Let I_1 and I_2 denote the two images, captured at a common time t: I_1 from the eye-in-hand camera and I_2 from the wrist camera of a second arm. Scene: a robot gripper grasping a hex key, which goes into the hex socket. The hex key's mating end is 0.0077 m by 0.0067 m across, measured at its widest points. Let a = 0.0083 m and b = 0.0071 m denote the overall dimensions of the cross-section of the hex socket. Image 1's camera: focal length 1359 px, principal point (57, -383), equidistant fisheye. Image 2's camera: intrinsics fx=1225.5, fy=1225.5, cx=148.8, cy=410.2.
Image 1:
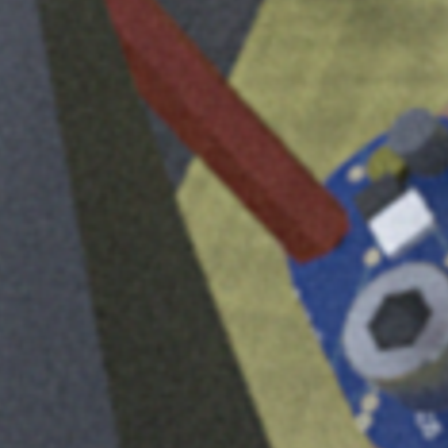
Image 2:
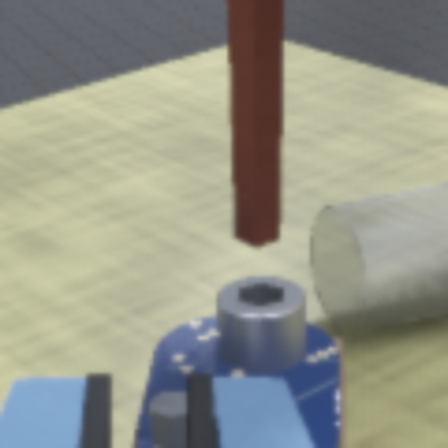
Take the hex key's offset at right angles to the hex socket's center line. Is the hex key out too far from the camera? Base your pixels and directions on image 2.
No

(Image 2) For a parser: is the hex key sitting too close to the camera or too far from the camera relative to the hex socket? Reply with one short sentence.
It is too close to the camera.

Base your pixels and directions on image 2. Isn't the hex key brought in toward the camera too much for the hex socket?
Yes

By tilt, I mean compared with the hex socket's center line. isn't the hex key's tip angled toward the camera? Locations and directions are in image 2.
no
